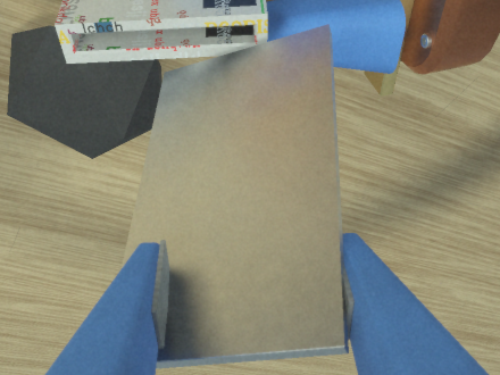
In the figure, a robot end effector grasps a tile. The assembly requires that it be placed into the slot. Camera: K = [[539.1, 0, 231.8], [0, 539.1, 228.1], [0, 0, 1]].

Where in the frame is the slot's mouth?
(163, 39)

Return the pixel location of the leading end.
(244, 53)

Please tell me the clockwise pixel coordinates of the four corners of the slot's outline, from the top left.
(70, 35), (255, 25), (255, 43), (75, 52)

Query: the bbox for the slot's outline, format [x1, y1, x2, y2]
[70, 25, 255, 52]

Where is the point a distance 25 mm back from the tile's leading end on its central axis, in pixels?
(238, 110)

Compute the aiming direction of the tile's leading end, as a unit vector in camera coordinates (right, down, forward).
[0.07, -0.82, 0.57]

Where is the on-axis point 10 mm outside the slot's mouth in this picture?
(162, 58)

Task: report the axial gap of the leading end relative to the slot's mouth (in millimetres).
3.5

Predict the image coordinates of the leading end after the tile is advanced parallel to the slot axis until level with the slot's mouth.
(243, 47)

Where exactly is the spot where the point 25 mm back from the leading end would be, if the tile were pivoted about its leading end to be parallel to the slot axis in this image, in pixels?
(248, 105)

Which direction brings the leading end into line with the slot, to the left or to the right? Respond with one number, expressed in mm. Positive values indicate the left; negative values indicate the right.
24.4

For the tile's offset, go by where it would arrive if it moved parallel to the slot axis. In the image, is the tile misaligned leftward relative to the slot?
No

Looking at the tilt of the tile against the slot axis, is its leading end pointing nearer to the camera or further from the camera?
Nearer

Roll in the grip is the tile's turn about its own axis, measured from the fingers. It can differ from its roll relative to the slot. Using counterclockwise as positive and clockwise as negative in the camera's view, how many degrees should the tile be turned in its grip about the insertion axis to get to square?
-20°

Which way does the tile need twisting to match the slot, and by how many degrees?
Clockwise, 20°

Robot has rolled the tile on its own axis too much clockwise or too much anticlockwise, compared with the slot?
anticlockwise

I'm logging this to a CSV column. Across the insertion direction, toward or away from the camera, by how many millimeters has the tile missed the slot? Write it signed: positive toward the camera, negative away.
-2.0

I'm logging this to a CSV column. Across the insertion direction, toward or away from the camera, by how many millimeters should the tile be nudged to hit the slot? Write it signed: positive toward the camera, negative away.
2.0
